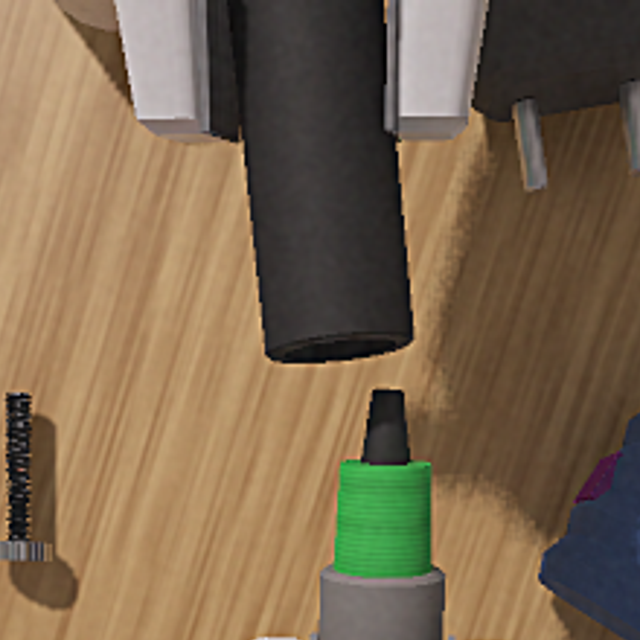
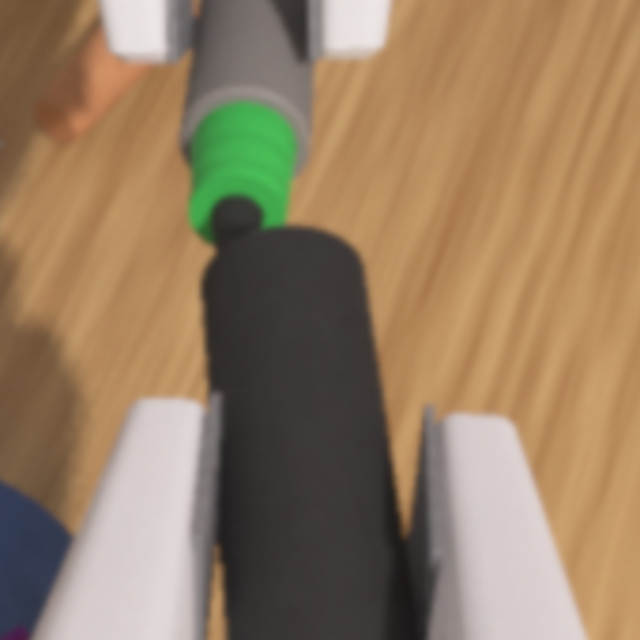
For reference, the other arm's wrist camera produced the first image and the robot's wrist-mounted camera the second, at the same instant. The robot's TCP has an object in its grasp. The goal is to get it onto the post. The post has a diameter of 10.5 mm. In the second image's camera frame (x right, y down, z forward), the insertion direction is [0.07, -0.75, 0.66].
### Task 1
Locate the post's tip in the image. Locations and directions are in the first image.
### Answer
[387, 389]

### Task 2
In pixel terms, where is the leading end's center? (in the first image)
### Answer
[340, 350]

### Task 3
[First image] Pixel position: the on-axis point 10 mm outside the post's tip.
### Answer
[390, 285]

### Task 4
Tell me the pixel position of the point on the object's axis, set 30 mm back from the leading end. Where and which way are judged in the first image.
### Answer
[308, 30]

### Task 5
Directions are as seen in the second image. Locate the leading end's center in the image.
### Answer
[282, 279]

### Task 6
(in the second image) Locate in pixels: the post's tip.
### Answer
[232, 265]

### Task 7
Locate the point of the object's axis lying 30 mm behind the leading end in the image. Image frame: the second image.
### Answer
[314, 569]

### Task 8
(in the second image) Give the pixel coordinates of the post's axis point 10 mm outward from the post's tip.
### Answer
[224, 339]

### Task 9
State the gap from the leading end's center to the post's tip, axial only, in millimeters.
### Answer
3.8 mm

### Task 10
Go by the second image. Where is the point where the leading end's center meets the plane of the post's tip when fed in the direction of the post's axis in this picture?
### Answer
[284, 252]

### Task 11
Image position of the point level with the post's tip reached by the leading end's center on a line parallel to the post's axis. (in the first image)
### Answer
[339, 389]

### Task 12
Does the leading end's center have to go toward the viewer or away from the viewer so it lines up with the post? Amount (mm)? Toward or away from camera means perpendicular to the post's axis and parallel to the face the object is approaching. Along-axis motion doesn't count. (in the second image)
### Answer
away, 2.0 mm

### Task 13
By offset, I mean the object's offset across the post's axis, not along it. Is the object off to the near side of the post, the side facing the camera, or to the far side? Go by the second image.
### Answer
near

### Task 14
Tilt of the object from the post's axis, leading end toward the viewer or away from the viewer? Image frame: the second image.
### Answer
toward

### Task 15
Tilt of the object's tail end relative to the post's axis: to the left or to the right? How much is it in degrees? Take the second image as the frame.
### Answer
right, 8 degrees

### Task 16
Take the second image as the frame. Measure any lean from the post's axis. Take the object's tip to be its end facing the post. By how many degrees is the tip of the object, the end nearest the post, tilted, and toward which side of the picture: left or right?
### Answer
8° to the left

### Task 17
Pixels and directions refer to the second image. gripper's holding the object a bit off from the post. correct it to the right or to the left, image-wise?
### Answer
to the left

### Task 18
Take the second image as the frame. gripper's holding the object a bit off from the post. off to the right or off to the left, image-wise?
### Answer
to the right
